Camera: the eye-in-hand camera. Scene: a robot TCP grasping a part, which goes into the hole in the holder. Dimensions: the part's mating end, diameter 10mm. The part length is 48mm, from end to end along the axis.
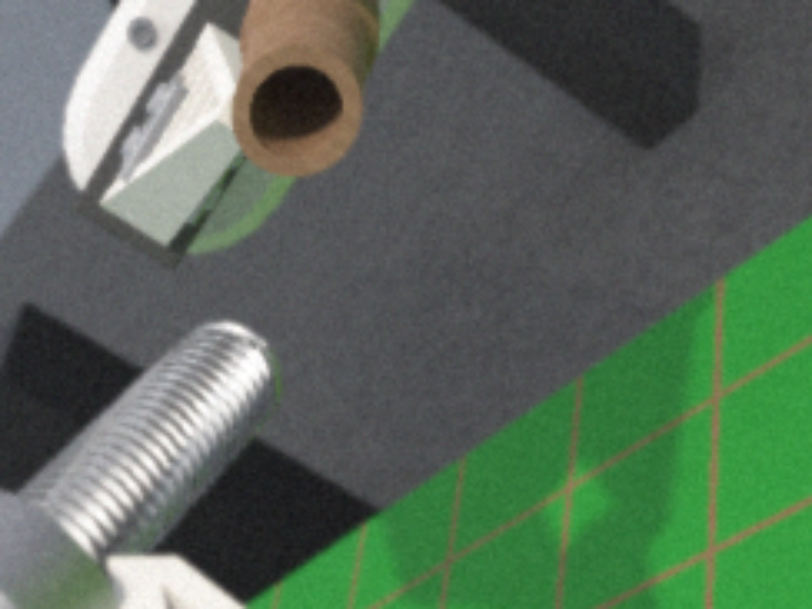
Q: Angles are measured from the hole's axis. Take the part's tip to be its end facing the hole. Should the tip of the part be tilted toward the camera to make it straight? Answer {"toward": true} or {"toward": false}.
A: {"toward": false}

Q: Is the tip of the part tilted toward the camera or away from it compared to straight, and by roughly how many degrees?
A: Toward the camera, 2°

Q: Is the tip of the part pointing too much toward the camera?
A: Yes

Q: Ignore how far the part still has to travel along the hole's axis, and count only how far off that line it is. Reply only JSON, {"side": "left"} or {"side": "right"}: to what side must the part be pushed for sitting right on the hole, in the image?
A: {"side": "right"}

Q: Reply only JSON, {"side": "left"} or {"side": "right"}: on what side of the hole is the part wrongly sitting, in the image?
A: {"side": "left"}

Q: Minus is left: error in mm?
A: -1 mm

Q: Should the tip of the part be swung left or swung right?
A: It should be swung left.

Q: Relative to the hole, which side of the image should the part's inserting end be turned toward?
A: Left
